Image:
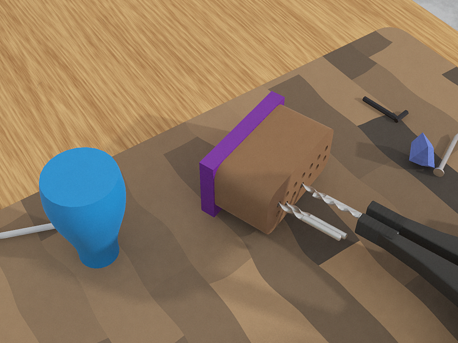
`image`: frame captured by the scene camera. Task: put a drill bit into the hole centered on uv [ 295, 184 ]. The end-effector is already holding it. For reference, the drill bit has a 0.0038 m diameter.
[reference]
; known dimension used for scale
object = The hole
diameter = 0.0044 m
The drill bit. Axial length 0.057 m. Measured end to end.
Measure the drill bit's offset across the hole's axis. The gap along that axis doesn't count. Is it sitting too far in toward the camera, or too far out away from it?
Too far out away from it
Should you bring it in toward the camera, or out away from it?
In toward the camera
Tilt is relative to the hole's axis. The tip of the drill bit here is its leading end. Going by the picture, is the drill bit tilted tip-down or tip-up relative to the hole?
tip-down
